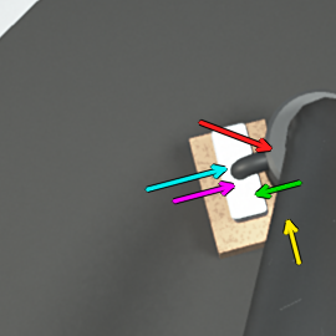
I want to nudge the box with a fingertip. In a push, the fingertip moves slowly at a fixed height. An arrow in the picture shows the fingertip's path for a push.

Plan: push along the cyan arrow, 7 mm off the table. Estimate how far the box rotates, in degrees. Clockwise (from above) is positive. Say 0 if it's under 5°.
19

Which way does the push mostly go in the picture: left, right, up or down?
right

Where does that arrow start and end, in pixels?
From (147, 189) to (224, 169)
